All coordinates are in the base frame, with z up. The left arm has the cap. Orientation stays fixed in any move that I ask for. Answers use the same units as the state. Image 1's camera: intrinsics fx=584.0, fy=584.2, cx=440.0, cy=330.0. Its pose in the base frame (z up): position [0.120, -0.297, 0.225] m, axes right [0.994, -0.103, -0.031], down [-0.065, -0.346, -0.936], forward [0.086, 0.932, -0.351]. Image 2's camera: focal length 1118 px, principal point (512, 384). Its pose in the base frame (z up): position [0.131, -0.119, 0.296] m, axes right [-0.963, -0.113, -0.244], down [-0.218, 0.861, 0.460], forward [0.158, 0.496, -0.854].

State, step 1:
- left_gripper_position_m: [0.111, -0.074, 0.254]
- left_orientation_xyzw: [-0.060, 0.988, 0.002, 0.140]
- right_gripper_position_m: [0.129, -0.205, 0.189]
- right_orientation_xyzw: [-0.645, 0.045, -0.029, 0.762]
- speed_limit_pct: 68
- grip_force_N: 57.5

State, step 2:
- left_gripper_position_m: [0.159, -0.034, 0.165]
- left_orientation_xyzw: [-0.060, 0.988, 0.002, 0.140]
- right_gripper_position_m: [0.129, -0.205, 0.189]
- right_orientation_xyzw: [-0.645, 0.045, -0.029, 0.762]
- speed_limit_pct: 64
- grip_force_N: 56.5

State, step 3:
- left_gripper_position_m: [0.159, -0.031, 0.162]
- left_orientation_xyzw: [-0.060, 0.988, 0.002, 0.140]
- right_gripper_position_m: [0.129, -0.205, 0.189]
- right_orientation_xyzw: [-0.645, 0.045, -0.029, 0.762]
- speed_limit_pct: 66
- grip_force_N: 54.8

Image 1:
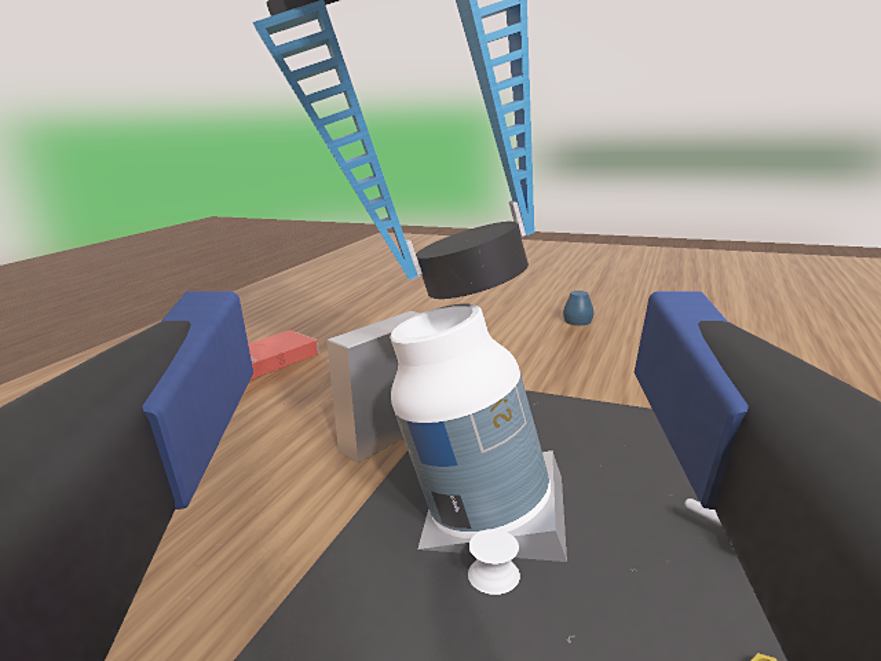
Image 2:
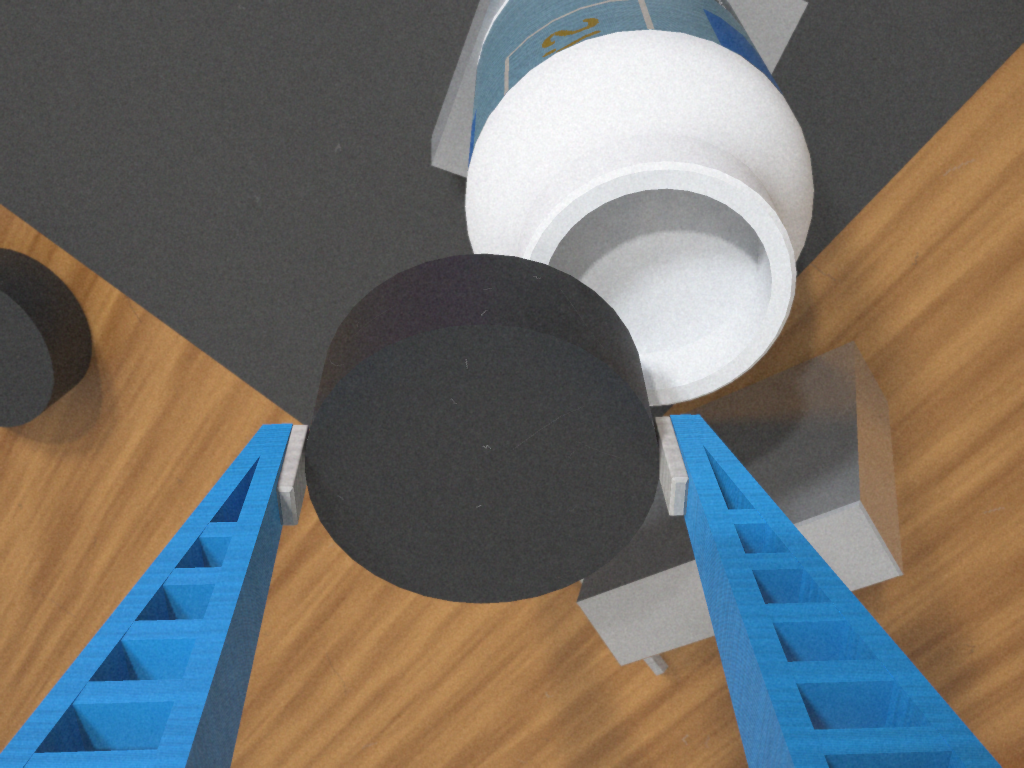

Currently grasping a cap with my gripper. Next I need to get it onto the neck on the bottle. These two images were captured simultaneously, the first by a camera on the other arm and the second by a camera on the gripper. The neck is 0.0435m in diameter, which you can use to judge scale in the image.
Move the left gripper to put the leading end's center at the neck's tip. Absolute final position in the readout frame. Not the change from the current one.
[0.136, -0.047, 0.148]

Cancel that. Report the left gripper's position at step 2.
[0.159, -0.034, 0.165]
